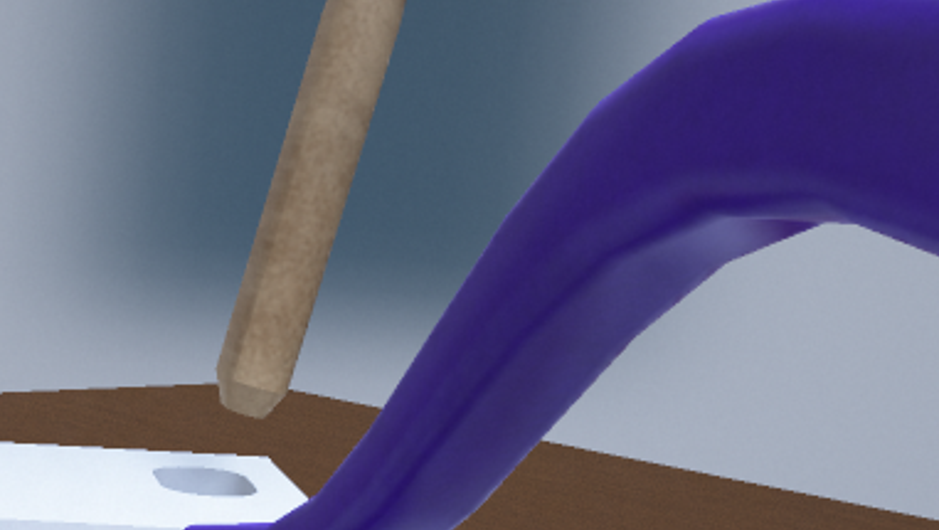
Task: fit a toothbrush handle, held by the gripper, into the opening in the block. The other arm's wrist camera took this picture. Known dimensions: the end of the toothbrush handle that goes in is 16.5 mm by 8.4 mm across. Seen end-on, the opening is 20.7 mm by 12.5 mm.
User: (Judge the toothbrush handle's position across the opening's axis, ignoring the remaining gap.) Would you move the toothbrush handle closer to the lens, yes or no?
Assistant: Yes

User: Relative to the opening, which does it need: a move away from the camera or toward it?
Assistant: toward

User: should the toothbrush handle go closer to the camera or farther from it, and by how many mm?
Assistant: closer to the camera, 4 mm

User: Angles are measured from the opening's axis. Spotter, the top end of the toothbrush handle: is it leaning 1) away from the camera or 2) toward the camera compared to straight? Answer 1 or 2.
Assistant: 1

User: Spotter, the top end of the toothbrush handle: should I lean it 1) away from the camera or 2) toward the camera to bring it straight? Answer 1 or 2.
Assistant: 2

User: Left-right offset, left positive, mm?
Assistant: -4 mm

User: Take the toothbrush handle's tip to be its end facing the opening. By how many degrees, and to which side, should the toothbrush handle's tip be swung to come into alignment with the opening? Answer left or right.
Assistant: 12 degrees, right

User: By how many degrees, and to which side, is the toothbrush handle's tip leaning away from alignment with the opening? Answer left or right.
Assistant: 12 degrees, left

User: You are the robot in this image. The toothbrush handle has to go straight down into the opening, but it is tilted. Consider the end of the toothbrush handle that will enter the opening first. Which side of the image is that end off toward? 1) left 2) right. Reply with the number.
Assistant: 1
